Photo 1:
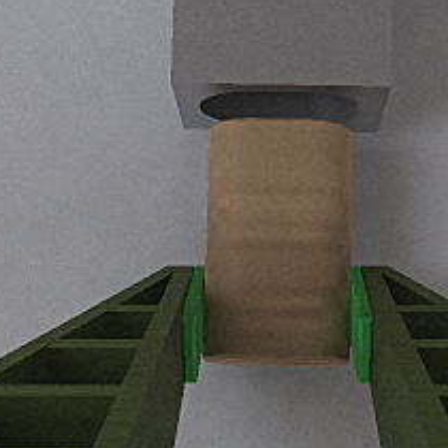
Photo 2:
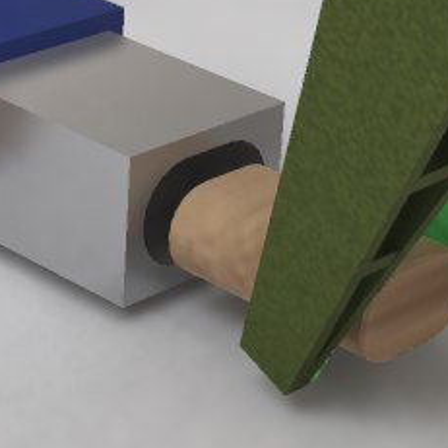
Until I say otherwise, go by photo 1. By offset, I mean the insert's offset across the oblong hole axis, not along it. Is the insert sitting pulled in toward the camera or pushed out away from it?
Pushed out away from the camera, 0.8 mm.
